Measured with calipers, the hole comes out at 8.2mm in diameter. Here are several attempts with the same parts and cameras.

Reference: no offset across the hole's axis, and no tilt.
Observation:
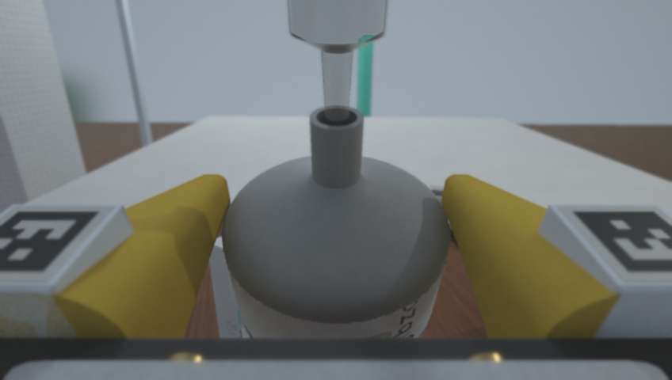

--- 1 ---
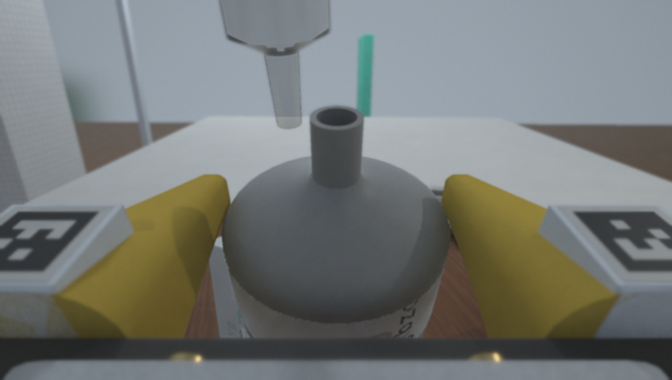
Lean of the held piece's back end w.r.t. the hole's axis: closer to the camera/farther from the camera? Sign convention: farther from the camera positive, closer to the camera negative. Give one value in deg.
1
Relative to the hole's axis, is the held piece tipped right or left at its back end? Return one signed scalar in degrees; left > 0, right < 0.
2
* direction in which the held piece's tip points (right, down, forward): [0.03, 0.80, 0.59]

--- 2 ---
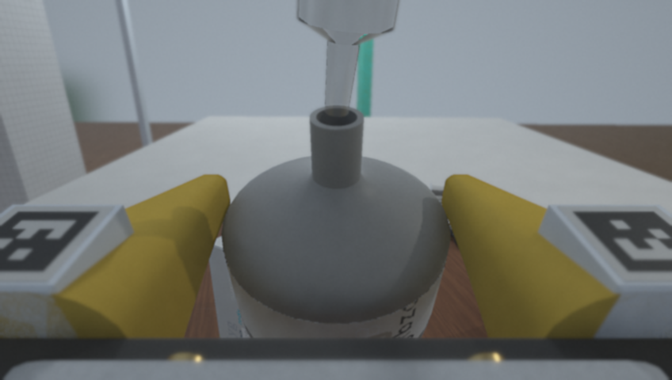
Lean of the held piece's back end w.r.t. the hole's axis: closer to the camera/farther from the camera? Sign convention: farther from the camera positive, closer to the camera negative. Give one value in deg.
3
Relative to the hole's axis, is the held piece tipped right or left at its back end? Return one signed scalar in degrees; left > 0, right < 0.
-5
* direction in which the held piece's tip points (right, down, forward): [-0.10, 0.82, 0.57]

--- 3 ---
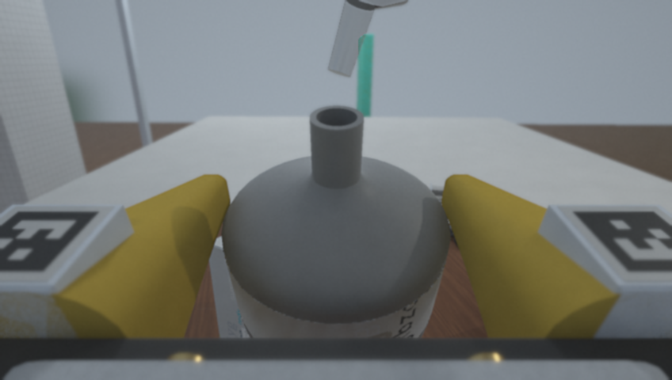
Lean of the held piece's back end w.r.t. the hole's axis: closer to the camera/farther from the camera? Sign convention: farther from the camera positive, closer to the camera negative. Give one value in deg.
27
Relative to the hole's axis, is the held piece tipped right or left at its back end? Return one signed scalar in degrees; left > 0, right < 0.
-17
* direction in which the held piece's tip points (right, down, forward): [-0.30, 0.94, 0.18]

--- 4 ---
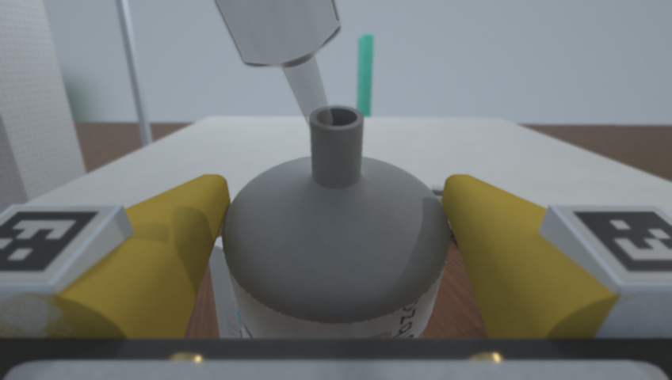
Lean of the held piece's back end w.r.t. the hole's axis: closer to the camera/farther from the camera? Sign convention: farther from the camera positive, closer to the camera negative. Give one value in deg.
-5
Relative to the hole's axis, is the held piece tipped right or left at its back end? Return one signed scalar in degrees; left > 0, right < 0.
16
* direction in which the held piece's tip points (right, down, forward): [0.27, 0.71, 0.65]
